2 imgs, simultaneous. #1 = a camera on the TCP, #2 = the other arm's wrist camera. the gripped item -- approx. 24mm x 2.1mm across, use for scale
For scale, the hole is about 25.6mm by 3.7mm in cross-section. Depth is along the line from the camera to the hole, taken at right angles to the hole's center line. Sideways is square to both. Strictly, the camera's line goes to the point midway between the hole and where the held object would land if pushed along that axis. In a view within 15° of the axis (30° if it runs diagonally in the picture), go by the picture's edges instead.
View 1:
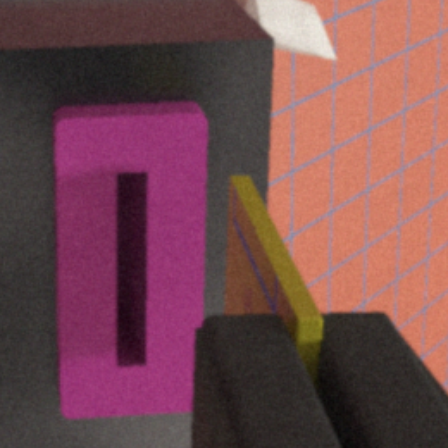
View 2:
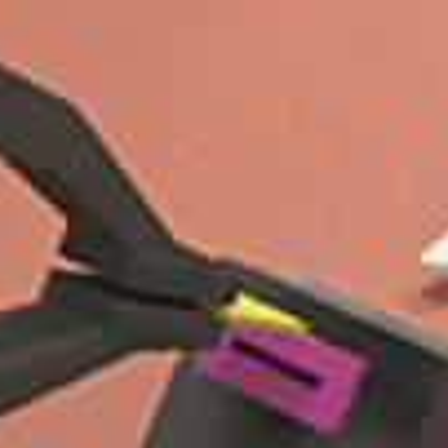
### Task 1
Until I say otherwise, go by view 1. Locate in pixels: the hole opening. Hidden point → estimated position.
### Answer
(131, 272)
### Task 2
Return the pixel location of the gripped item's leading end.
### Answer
(234, 274)
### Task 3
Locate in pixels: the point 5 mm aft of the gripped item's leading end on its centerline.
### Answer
(243, 295)
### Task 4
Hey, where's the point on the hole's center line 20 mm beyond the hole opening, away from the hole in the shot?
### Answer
(159, 358)
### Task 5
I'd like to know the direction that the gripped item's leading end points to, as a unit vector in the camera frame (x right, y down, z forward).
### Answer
[-0.02, -0.31, 0.95]
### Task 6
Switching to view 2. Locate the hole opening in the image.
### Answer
(274, 363)
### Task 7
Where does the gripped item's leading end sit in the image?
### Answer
(264, 311)
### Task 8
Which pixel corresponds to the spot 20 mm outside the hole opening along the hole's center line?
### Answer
(232, 353)
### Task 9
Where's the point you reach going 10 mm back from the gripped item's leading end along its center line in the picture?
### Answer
(242, 306)
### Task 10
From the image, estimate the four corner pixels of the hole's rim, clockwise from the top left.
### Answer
(233, 334), (323, 378), (316, 393), (227, 349)
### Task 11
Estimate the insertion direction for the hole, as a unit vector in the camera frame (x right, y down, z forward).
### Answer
[0.34, 0.05, 0.94]
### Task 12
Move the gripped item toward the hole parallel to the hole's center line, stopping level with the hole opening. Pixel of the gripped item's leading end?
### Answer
(281, 315)
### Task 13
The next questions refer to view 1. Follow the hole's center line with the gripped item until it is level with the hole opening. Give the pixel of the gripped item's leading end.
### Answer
(219, 243)
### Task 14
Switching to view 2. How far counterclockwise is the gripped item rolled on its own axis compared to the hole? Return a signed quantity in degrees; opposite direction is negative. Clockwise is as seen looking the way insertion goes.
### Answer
-1
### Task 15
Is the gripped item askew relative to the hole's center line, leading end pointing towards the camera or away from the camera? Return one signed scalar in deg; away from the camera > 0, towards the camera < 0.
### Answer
0
